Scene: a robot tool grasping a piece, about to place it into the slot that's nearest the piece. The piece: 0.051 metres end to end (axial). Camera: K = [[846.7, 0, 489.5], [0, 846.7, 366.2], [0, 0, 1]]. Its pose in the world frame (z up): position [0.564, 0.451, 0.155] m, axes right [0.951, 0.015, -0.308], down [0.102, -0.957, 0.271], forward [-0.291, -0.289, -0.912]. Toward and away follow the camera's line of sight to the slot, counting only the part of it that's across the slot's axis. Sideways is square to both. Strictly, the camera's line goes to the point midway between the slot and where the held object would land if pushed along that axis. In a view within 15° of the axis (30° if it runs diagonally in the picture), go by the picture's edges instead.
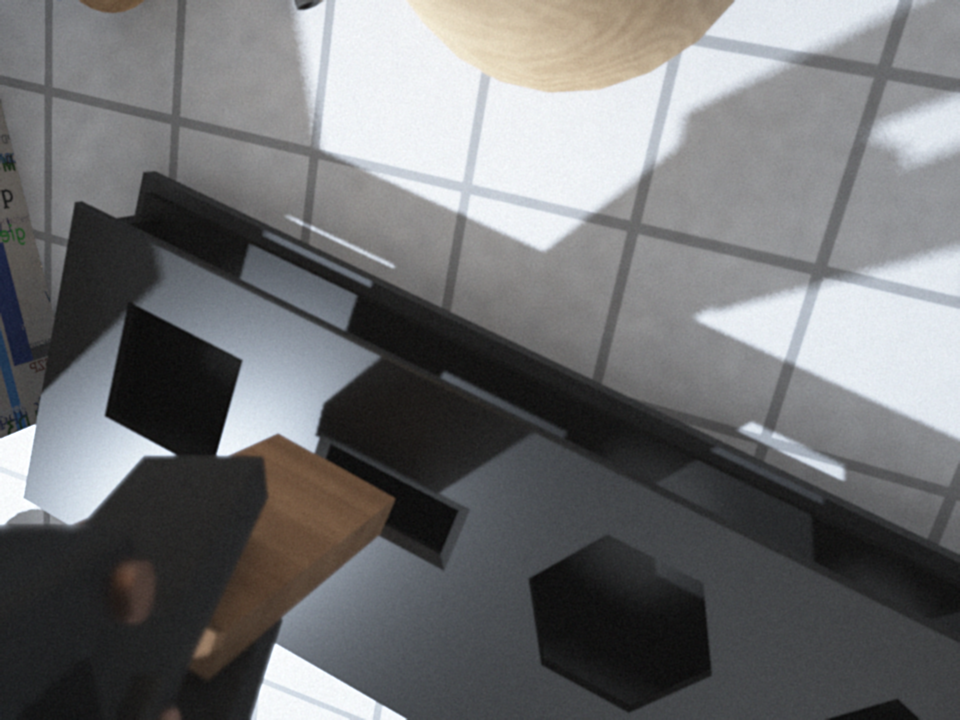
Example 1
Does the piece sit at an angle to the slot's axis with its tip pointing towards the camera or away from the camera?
Away

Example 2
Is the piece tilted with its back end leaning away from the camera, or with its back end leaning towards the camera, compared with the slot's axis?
Towards

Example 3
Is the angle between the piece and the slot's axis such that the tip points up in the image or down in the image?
Down

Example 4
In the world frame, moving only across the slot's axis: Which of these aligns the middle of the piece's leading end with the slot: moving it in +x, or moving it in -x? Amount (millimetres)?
6.9 mm +x

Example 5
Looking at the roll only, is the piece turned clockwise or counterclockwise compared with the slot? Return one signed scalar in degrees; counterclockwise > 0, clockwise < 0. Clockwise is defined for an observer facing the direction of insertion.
-1

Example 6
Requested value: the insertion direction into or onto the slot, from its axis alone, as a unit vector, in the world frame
[0.00, 0.00, -1.00]

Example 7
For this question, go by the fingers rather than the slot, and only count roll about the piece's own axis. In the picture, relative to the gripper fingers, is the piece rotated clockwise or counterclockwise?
It's rotated clockwise.

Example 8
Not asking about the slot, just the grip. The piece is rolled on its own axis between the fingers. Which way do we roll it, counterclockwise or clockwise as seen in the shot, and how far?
Counterclockwise, 20°

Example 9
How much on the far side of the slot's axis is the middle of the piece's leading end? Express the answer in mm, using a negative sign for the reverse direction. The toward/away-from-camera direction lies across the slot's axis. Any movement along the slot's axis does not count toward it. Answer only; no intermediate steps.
+0.8

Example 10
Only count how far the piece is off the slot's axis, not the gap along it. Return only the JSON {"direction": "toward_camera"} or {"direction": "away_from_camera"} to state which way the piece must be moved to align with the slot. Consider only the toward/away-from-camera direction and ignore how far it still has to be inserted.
{"direction": "toward_camera"}

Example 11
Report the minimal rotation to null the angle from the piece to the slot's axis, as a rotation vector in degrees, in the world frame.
[7, -1, 0]

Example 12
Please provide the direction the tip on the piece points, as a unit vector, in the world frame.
[-0.02, -0.12, -0.99]

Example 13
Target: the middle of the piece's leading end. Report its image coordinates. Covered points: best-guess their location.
(330, 482)

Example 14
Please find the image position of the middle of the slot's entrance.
(382, 501)

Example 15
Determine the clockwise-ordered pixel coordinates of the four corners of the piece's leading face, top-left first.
(282, 437), (391, 498), (379, 527), (271, 466)

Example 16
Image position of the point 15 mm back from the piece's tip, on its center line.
(286, 509)

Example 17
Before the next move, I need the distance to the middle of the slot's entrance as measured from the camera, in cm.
15.8 cm

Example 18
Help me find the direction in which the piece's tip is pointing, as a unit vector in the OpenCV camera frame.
[0.29, -0.16, 0.94]

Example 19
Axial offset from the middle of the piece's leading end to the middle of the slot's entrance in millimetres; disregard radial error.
6.7 mm

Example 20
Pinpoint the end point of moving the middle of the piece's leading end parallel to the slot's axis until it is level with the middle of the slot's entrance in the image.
(347, 467)

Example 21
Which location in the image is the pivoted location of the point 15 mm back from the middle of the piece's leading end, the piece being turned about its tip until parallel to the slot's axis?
(285, 519)
